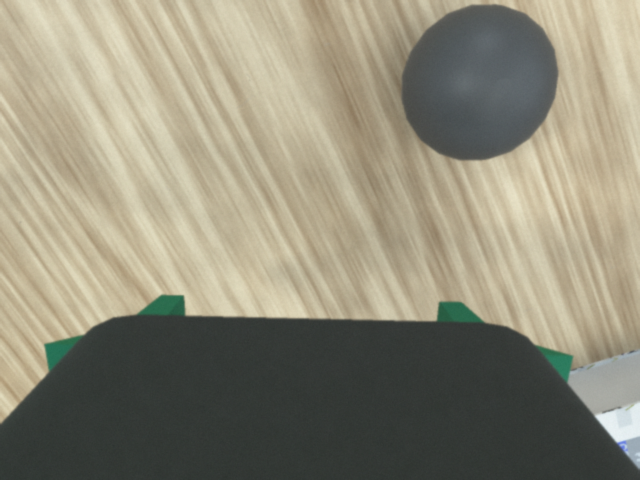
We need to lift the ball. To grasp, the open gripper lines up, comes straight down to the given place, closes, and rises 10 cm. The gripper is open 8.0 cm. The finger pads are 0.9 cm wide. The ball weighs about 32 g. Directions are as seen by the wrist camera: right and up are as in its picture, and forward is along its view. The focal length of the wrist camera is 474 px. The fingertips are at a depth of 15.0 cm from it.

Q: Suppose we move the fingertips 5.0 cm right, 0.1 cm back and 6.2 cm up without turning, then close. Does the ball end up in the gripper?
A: Yes.

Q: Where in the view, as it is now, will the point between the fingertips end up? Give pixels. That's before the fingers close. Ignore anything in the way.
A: [471, 113]
